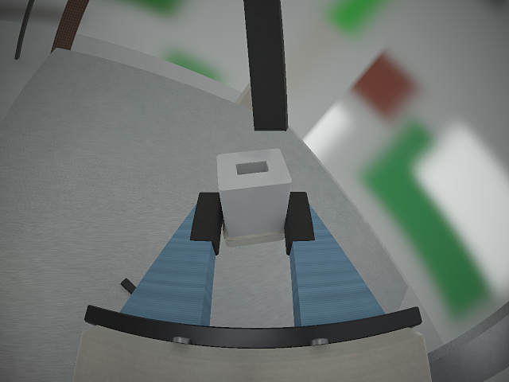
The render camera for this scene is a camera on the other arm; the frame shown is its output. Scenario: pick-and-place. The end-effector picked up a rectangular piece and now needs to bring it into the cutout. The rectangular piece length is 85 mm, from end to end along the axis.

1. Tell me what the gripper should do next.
Tilt the rectangular piece's rear end 5 degrees to the right and 18 degrees toward the viewer, pivoting on its tip. Roll it 23 degrees anticlockwise, as seen from its rear end. Move the rectangular piece 5.9 mm to the left and 0.9 mm toward the viewer. Then guide it straight in.
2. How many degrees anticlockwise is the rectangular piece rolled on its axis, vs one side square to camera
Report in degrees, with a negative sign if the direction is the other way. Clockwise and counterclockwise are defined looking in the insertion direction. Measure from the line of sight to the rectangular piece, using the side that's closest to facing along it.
-12
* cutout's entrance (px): [252, 167]
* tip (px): [271, 129]
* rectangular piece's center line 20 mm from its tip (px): [267, 61]
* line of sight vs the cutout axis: 49 degrees
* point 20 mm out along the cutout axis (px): [251, 113]
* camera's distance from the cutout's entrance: 7.7 cm
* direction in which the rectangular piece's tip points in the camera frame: [0.07, 0.87, 0.48]
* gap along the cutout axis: 14.4 mm
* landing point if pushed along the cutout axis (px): [269, 165]
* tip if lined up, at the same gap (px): [251, 130]
